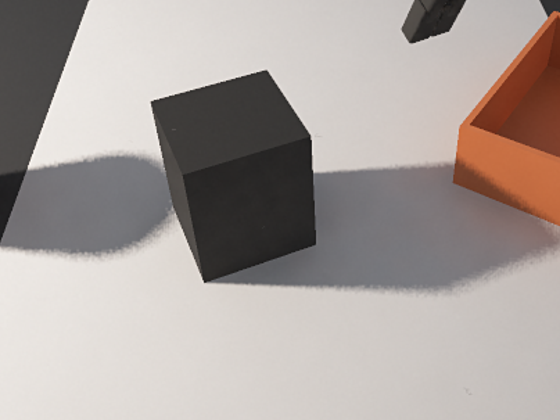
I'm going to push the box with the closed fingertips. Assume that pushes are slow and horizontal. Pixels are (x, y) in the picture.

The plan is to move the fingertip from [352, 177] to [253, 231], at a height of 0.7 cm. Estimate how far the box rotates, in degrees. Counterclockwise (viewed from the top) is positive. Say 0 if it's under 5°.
-29
